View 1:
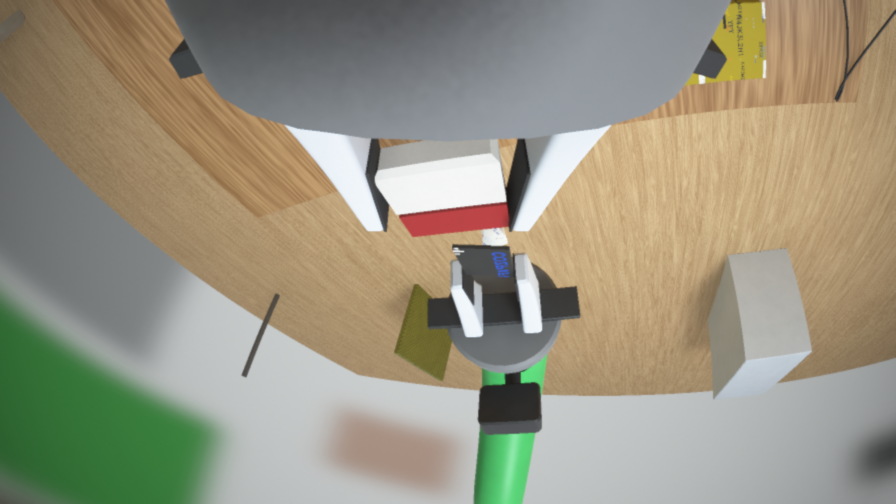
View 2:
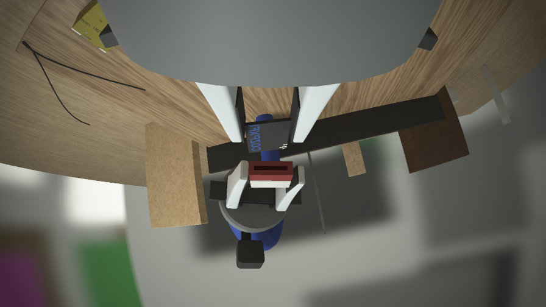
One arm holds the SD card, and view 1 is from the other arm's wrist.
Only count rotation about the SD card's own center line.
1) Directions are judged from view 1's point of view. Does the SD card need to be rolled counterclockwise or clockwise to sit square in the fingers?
Counterclockwise
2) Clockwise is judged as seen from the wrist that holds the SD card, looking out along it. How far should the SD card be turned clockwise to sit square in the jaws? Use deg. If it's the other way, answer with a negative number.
8
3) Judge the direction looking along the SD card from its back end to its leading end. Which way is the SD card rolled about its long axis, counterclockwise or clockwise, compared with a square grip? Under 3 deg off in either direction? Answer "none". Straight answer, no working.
Counterclockwise
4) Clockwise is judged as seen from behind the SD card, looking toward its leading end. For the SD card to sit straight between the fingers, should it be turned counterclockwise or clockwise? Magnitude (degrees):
Clockwise, 8 deg
